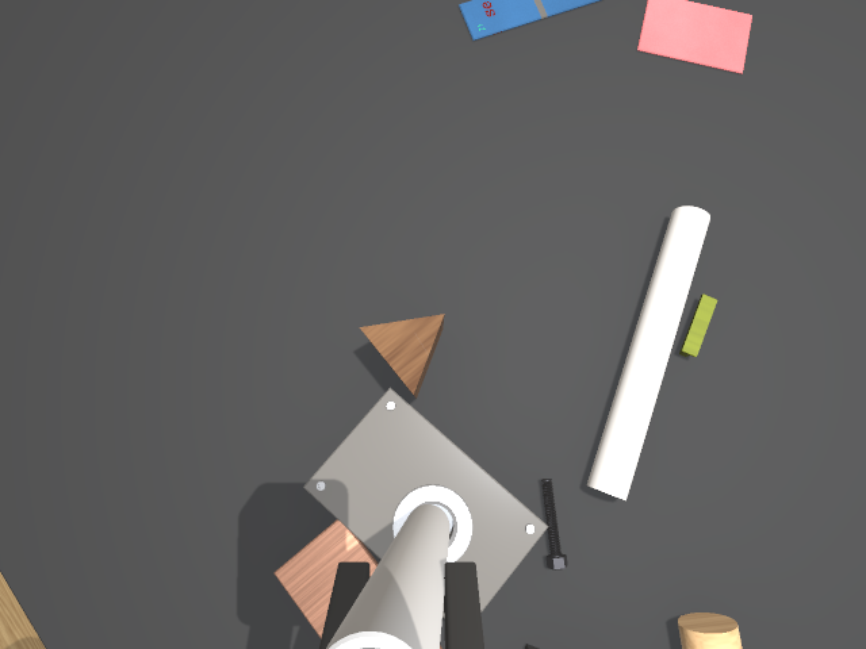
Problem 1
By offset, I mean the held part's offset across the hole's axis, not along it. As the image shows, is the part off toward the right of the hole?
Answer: No
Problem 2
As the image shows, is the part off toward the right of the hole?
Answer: No
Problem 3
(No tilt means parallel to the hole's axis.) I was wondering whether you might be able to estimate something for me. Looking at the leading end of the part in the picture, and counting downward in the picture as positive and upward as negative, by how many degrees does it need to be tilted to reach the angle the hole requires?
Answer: -2°
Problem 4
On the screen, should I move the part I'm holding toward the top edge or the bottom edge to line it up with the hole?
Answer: bottom
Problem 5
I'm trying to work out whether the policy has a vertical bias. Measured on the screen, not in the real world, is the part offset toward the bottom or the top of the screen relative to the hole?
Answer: Top
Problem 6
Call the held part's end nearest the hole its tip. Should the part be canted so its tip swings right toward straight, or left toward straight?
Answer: Left
